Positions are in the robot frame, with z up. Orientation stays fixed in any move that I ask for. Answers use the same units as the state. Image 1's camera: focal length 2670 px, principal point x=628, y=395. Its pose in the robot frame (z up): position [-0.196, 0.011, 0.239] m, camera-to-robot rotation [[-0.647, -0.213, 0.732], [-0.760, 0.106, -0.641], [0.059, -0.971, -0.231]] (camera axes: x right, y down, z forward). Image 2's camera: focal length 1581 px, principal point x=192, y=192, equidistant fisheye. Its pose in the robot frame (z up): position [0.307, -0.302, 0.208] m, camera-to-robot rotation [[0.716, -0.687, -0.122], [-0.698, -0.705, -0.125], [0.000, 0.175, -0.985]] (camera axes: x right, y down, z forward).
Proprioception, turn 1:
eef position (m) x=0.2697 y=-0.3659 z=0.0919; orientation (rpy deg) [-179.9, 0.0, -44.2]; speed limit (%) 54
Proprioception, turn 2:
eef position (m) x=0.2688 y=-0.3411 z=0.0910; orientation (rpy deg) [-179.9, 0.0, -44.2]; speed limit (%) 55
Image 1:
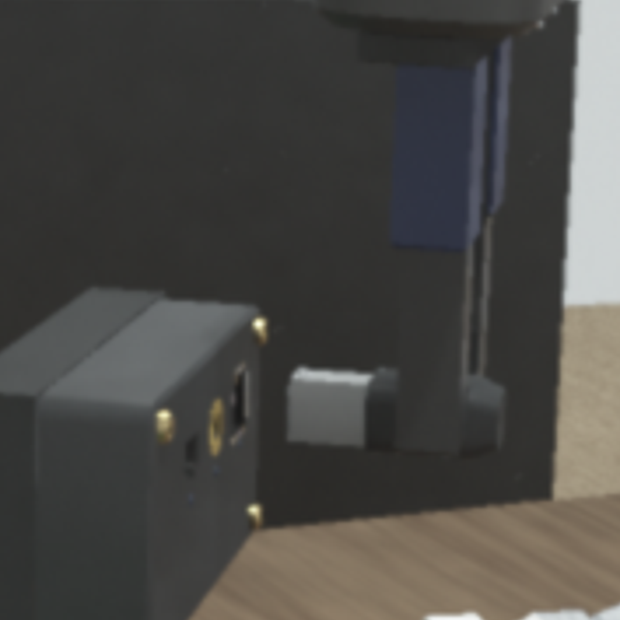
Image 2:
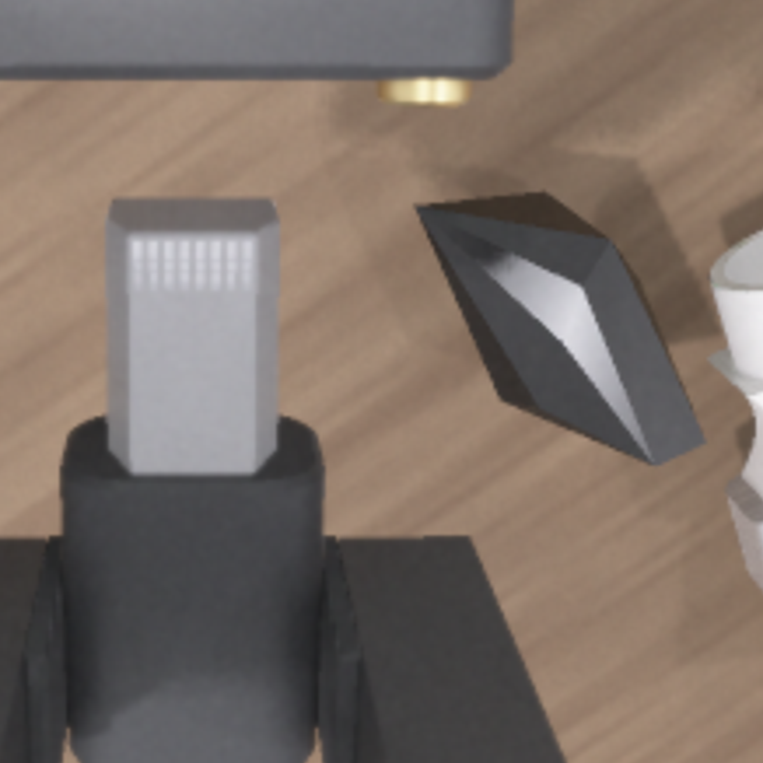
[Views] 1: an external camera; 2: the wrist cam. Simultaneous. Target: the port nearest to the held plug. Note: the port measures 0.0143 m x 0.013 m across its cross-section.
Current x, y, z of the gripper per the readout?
x=0.2688 y=-0.3411 z=0.0910
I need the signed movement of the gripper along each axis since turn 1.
x=-0.0009 y=0.0248 z=-0.0009
